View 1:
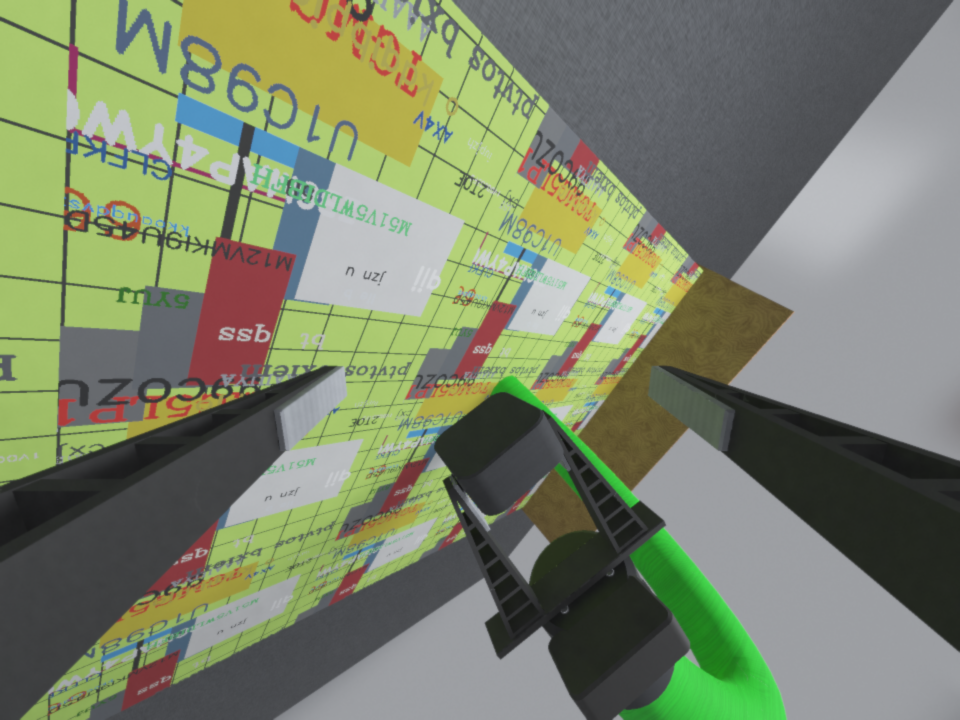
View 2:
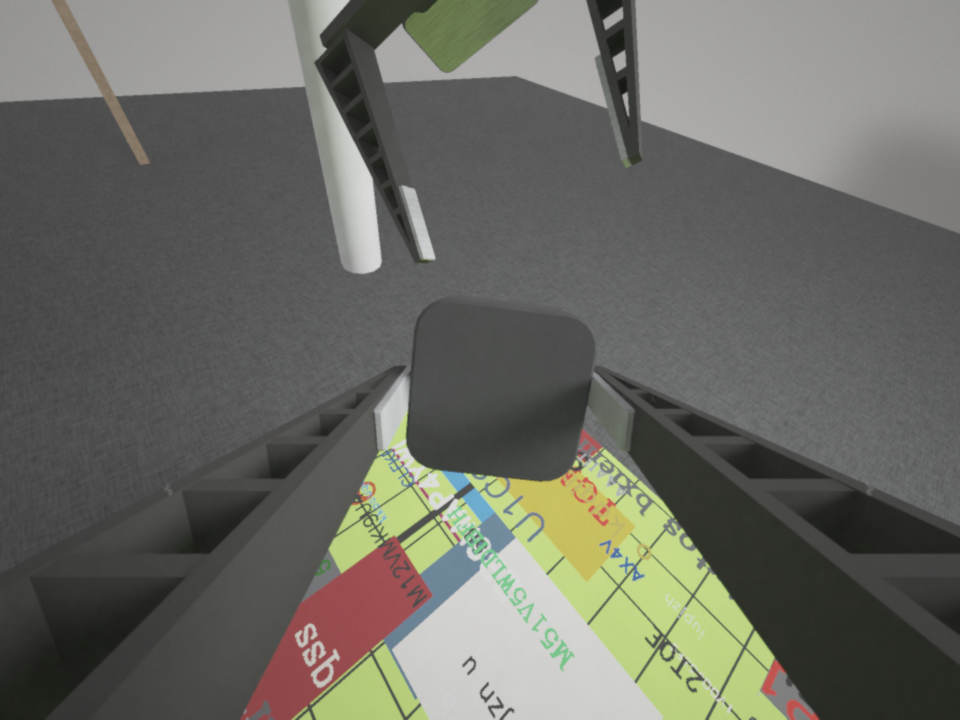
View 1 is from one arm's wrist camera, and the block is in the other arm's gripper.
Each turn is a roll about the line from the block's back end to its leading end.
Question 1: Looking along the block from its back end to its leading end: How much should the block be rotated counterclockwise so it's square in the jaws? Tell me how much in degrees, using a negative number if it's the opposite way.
7.0
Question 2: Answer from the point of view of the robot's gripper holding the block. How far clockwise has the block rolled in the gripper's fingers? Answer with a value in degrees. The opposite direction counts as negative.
7.0
